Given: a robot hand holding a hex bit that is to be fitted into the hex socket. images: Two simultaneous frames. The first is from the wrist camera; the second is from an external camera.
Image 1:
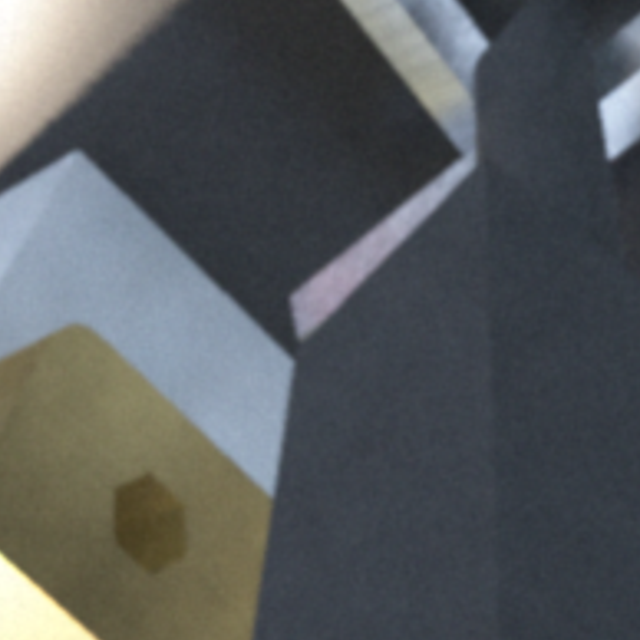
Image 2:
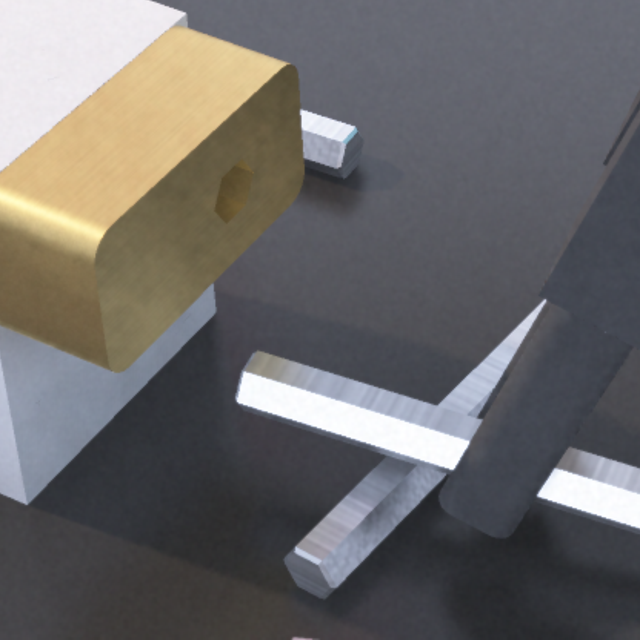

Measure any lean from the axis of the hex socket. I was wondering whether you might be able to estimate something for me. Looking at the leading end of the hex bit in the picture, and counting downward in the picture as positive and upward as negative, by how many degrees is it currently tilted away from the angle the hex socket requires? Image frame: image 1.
+11°

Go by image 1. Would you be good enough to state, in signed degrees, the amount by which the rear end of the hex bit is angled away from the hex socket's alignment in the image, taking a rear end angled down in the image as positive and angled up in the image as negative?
-11°

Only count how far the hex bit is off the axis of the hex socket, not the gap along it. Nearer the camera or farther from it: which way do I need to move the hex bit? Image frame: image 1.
Nearer the camera.

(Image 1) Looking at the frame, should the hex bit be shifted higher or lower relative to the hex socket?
Lower

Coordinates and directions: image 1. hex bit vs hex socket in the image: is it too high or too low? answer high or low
high

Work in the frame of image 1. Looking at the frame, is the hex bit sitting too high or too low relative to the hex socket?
Too high
